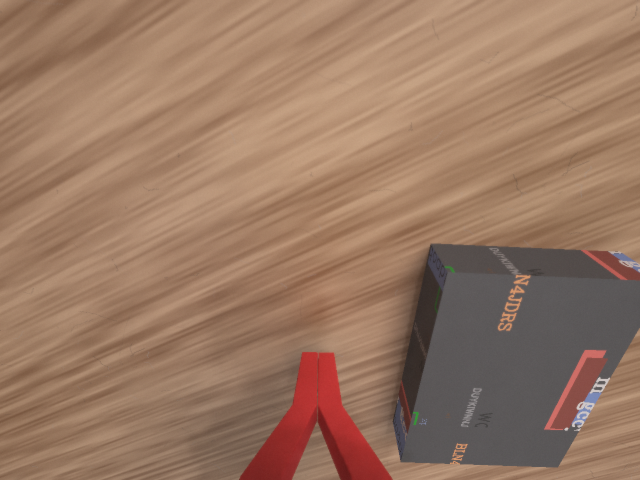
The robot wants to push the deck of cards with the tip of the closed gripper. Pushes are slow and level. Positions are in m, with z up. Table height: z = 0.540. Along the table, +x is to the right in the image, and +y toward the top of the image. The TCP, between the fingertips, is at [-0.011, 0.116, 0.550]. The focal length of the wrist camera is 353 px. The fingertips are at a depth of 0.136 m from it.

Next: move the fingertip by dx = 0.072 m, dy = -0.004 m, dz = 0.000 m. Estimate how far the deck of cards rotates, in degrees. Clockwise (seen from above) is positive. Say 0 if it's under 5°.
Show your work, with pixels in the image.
The push goes from [317, 361] to [503, 368].
In the image, it goes mostly right.
The center of mass is at [500, 366].
The push's line passes through the center of mass.
Pushing right, through the center of mass, slides it with almost no turn.
Answer: 0
